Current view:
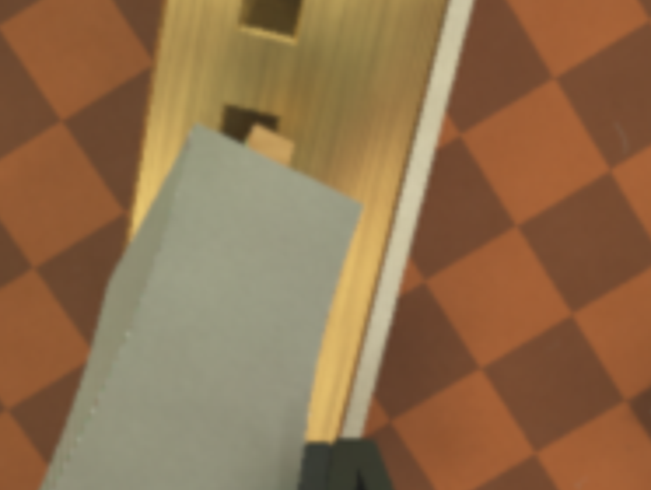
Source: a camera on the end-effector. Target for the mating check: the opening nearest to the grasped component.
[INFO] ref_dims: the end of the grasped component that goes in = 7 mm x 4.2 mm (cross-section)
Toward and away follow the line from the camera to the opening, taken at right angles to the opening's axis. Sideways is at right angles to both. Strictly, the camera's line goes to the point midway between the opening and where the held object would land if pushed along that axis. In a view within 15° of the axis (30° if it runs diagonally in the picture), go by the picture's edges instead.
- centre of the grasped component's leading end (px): [259, 159]
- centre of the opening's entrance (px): [245, 148]
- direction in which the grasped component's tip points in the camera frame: [0.01, -0.48, 0.88]
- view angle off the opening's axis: 27°
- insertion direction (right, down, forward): [0.04, -0.42, 0.91]
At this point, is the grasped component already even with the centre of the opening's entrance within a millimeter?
yes
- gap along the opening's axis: 0 mm
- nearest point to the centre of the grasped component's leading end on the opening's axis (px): [244, 150]
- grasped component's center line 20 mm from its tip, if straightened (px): [217, 257]
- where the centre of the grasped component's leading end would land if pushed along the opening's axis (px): [260, 157]
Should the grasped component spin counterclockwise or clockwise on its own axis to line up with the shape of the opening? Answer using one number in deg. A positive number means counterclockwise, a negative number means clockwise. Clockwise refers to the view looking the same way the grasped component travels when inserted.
+16
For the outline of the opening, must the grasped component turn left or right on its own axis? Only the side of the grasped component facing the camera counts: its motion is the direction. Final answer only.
left
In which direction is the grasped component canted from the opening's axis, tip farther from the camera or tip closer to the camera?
closer
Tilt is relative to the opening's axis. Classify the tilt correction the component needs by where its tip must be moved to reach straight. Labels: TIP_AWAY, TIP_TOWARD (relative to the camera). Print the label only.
TIP_AWAY
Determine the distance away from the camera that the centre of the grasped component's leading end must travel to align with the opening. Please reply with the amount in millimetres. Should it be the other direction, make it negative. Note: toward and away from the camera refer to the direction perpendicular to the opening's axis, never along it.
0
